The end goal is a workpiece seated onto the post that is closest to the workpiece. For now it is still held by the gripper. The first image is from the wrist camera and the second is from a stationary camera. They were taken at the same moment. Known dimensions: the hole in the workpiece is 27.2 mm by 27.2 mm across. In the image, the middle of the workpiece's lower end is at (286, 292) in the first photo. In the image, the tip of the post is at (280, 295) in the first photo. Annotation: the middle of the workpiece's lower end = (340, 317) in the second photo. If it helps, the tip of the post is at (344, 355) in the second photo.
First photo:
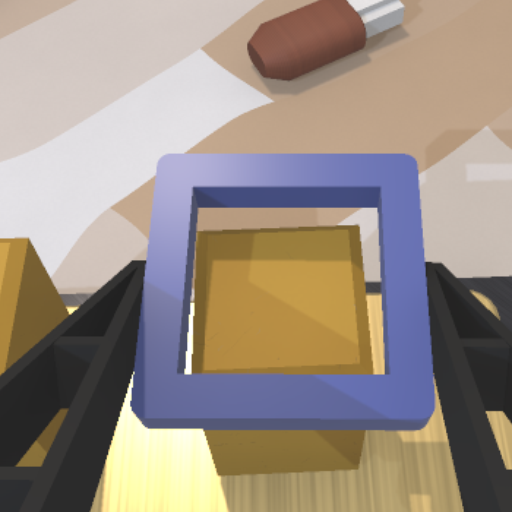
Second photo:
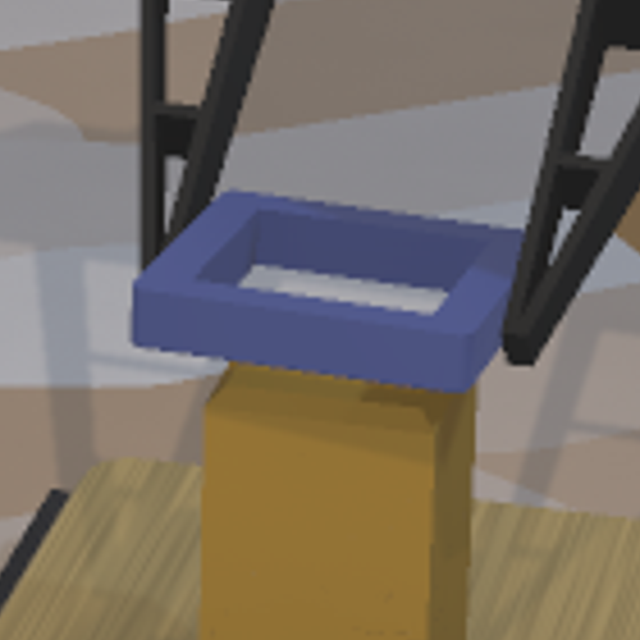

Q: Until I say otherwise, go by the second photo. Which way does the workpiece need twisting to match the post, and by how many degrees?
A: Counterclockwise, 2.9°

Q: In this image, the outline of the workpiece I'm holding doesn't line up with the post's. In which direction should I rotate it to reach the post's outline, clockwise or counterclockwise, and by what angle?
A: Counterclockwise, 2.9°.

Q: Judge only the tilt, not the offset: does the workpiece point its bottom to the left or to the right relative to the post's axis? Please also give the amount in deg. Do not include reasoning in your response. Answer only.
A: Left, 1.7°

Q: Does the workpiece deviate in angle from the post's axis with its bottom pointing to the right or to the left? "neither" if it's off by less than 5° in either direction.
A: neither

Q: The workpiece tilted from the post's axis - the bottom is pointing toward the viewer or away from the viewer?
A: Toward

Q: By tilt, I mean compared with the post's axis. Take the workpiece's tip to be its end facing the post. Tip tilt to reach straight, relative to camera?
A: 5.4° away from the camera.

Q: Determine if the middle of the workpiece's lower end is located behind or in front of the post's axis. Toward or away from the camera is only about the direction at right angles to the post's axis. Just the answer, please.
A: Behind
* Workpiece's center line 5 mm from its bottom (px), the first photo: (285, 279)
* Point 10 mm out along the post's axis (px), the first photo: (278, 263)
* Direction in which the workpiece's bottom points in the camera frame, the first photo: [0.01, 0.51, 0.86]
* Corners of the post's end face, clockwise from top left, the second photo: (270, 305), (459, 327), (421, 408), (226, 385)
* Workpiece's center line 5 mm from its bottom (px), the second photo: (342, 275)
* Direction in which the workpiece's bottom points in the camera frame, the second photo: [-0.06, 0.94, 0.34]
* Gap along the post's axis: 3.9 mm
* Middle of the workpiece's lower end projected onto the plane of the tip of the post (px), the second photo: (339, 349)
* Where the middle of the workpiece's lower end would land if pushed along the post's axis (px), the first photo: (286, 304)

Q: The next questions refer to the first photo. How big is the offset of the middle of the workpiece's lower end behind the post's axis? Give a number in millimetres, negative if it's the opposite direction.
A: -1.5

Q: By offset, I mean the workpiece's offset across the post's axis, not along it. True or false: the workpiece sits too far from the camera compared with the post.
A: False
